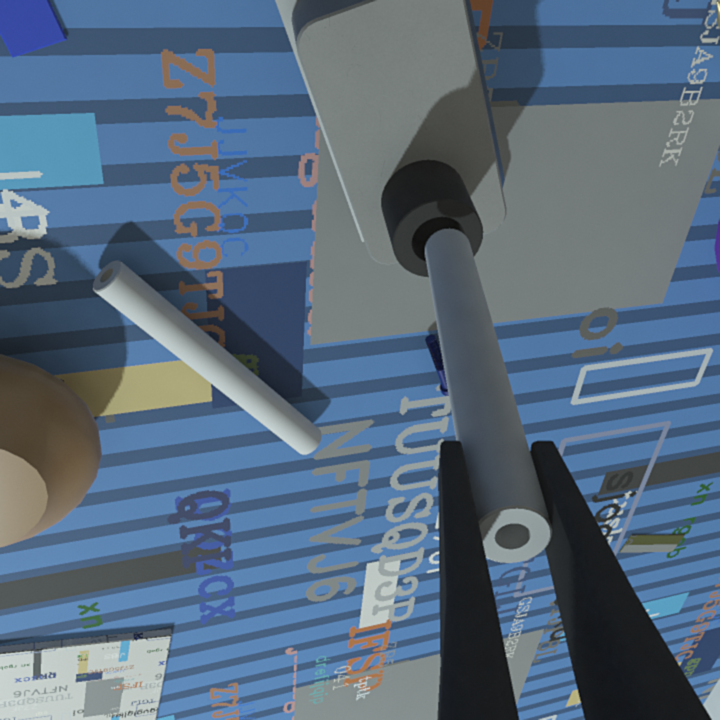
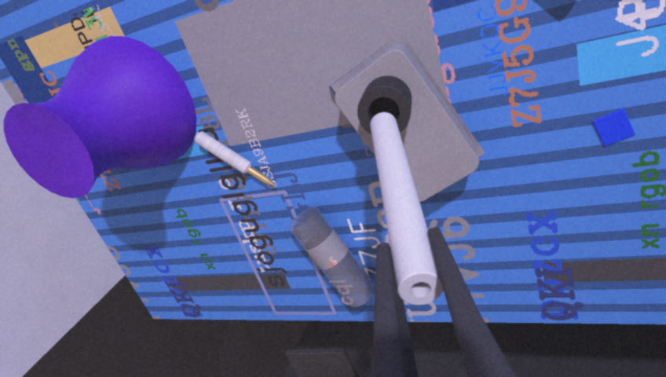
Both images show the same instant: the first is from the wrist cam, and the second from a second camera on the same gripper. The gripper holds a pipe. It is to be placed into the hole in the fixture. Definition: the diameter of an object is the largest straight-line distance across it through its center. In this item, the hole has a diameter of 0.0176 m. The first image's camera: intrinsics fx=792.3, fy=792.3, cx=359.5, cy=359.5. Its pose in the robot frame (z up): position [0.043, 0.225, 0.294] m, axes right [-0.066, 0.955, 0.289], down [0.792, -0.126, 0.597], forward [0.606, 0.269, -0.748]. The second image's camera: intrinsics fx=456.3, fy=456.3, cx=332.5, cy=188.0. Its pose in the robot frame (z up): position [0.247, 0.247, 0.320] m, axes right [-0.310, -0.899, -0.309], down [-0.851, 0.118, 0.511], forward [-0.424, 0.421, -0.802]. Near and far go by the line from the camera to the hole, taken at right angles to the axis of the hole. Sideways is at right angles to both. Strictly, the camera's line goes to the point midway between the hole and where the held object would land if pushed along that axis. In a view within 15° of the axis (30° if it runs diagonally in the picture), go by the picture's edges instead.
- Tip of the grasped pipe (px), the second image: (383, 124)
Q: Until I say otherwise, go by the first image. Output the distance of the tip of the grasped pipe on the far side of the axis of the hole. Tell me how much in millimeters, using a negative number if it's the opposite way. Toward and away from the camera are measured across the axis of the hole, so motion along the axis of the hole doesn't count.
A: -3.1
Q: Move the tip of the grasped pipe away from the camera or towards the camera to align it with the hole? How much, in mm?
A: 3.1 mm away
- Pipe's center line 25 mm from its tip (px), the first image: (455, 286)
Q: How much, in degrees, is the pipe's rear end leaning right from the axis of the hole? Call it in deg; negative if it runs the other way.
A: -3
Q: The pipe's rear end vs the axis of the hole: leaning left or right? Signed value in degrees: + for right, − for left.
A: -3
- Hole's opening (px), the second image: (383, 112)
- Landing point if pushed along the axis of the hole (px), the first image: (440, 230)
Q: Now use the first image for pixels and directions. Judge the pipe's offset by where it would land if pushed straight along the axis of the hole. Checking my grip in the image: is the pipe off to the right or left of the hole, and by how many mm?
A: Right, 1.7 mm
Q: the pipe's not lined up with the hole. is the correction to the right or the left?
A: to the left
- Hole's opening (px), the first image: (438, 240)
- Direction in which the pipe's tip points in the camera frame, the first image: [0.00, -0.53, 0.85]
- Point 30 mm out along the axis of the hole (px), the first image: (458, 295)
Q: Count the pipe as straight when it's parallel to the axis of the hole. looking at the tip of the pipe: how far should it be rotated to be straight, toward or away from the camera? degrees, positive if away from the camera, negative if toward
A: -11°
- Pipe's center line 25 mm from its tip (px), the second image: (388, 145)
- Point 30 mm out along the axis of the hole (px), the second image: (378, 129)
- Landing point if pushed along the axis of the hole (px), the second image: (385, 118)
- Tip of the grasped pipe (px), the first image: (447, 249)
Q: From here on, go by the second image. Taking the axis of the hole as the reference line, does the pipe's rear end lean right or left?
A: Right
